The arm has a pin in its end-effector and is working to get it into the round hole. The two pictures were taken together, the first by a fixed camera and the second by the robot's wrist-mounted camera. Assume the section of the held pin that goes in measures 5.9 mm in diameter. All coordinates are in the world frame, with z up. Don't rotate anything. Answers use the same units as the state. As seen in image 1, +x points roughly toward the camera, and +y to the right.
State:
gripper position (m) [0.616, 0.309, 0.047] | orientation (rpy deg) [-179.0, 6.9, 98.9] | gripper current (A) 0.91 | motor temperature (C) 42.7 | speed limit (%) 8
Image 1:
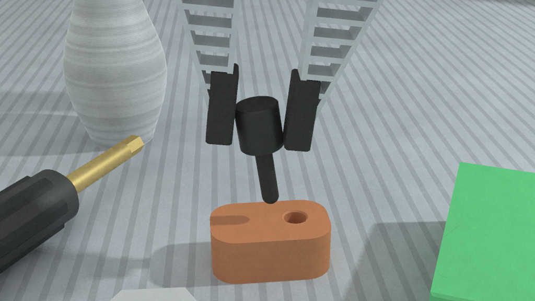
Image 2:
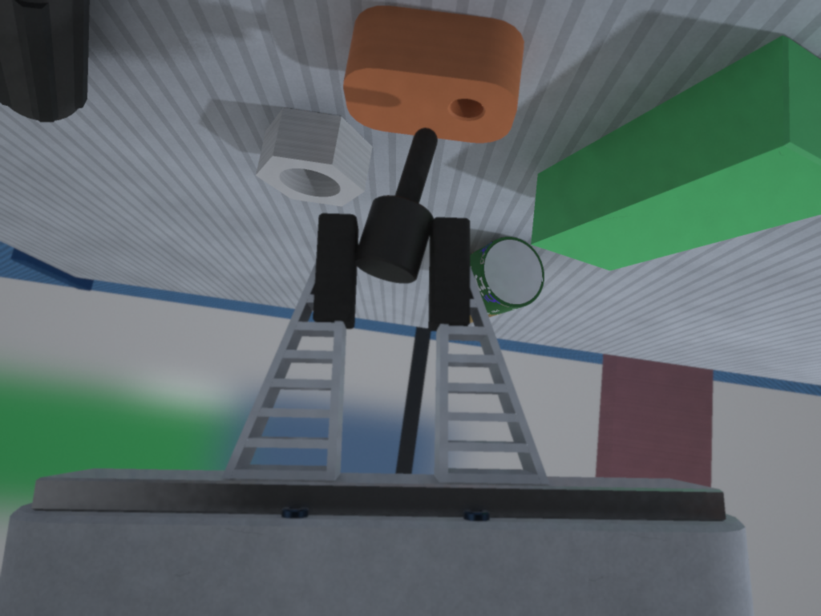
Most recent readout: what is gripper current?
0.91 A
